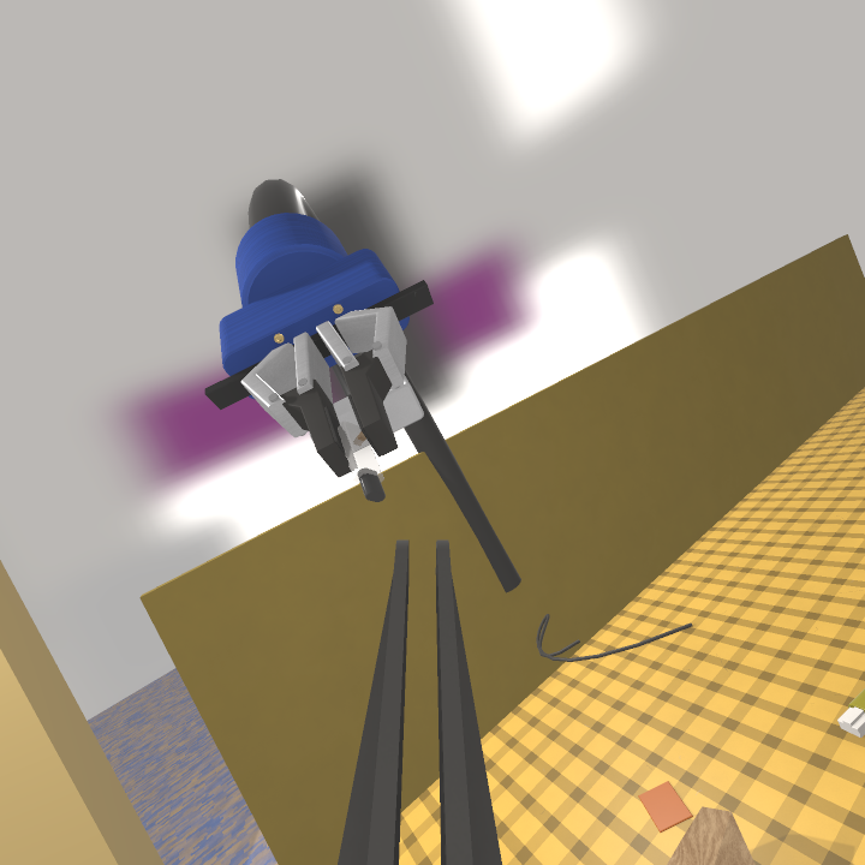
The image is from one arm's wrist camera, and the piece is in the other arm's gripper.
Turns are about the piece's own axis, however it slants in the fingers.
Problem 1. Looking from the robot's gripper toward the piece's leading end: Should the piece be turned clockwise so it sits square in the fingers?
No
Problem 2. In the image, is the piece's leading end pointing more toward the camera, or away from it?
Toward
